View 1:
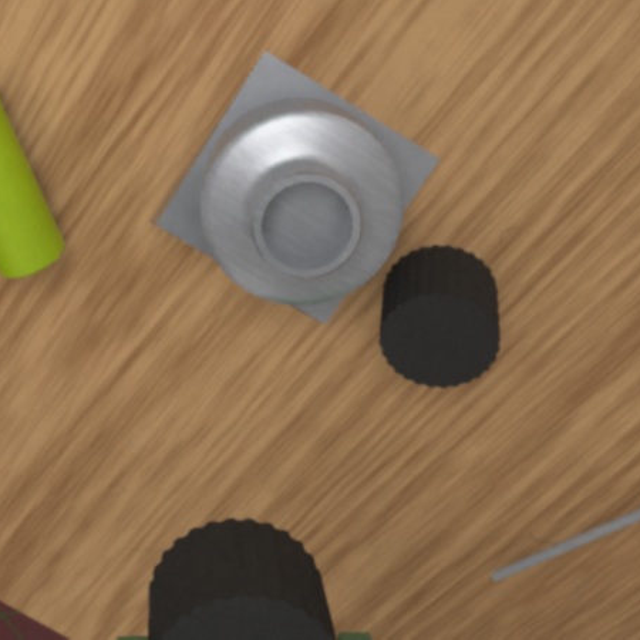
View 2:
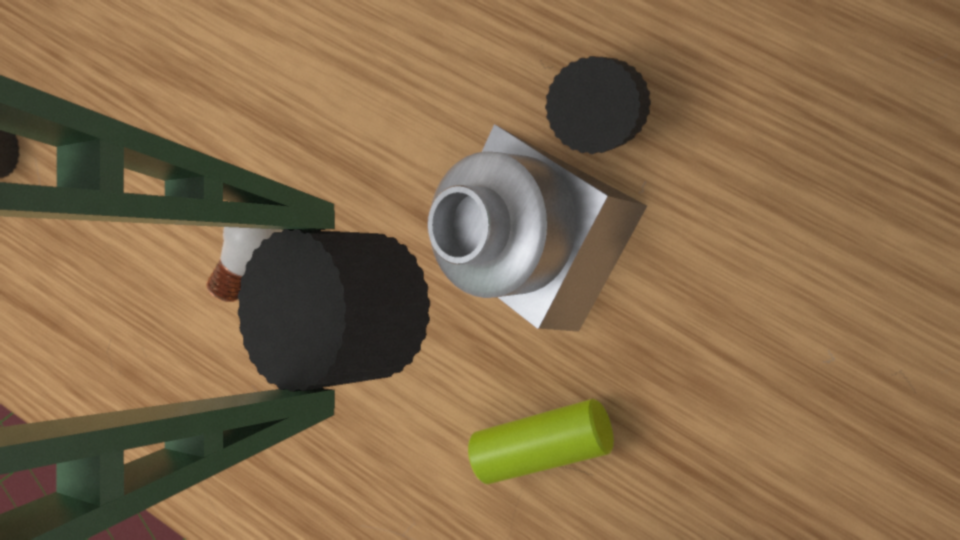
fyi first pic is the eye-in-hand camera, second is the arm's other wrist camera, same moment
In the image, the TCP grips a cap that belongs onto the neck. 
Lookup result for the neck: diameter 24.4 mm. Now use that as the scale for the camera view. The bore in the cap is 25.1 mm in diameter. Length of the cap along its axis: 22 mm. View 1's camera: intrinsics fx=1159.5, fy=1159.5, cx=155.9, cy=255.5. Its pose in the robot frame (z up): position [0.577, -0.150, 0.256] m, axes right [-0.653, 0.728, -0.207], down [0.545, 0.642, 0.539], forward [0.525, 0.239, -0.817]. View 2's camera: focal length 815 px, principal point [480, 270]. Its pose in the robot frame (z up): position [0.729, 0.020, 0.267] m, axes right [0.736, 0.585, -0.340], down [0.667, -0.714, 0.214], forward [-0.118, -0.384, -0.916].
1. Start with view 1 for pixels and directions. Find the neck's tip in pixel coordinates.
[306, 226]
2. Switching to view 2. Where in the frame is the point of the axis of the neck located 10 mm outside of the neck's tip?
[436, 224]
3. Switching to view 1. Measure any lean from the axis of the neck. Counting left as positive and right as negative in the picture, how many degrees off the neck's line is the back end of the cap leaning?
-2°
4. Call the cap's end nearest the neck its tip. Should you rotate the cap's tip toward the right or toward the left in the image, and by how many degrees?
Toward the right, 2°
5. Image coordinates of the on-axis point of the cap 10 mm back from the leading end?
[239, 632]
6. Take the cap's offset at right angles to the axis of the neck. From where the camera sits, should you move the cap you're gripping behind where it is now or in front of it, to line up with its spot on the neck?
In front
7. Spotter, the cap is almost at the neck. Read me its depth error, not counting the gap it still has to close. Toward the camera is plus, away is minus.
-38 mm
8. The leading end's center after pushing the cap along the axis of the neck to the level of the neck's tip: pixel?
[227, 399]
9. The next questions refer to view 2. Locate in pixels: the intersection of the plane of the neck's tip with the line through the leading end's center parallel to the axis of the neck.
[576, 283]
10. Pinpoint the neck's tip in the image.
[457, 224]
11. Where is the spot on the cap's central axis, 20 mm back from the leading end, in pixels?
[296, 309]
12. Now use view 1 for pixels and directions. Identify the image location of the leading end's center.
[235, 595]
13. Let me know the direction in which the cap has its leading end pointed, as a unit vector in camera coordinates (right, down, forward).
[0.00, -0.29, 0.96]
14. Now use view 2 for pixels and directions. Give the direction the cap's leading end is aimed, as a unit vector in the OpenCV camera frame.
[0.60, 0.00, 0.80]
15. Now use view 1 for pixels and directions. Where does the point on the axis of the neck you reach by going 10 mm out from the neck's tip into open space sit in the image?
[310, 238]
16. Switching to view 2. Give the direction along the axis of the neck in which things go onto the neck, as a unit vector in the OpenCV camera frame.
[0.60, -0.04, 0.80]
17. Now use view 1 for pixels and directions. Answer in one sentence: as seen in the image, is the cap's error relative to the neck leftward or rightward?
Its error is leftward.
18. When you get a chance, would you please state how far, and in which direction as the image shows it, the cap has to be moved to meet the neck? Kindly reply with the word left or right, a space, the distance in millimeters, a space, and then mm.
right 23 mm
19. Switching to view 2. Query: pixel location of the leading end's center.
[374, 305]
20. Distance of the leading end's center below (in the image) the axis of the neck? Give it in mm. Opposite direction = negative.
+18
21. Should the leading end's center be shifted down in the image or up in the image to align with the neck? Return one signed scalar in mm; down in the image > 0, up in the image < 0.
-18
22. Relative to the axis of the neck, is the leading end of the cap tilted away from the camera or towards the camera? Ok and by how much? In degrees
0 degrees
